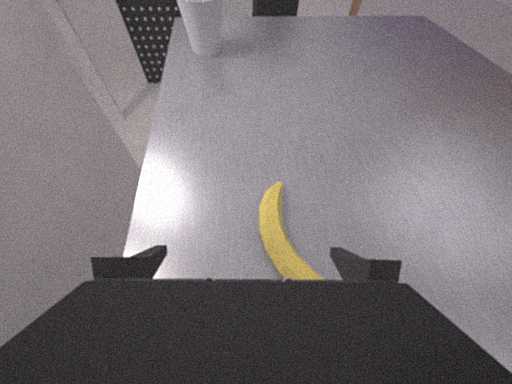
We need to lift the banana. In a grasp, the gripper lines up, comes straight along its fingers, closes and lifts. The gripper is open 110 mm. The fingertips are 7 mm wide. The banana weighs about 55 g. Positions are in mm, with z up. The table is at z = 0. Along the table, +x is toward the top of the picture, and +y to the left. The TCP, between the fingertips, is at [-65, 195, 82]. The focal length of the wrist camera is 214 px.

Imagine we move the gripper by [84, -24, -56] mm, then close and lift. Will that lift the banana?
No.

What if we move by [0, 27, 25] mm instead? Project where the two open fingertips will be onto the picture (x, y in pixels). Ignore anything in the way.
[106, 234] and [297, 236]

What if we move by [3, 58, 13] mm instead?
[67, 237] and [245, 239]
